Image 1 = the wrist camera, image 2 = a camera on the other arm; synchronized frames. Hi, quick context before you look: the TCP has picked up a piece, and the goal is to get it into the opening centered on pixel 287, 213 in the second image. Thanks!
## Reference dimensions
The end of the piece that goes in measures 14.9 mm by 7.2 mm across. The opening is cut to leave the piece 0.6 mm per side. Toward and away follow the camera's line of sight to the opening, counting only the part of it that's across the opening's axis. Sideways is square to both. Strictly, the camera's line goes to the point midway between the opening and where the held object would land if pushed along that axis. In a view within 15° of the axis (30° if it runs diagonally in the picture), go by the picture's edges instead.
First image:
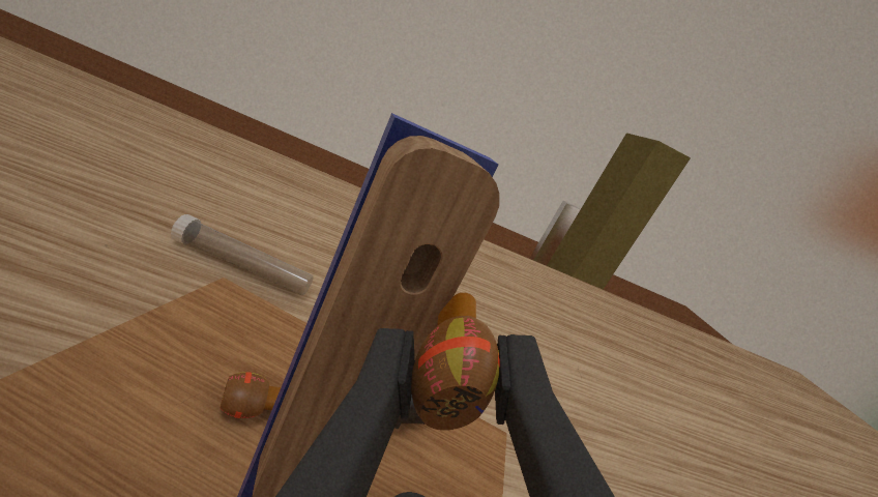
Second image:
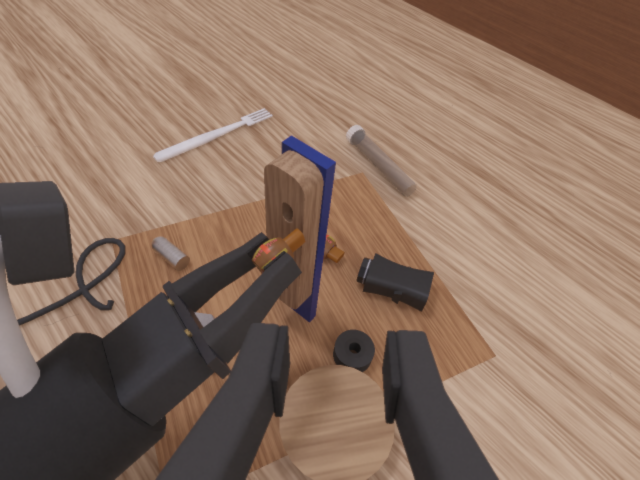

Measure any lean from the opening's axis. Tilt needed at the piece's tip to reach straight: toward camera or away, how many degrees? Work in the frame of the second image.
Away, 18°
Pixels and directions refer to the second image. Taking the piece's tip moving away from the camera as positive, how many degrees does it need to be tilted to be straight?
18°
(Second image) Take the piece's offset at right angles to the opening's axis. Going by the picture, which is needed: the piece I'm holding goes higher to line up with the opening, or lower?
higher
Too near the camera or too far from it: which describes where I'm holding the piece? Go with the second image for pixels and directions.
Too near the camera.
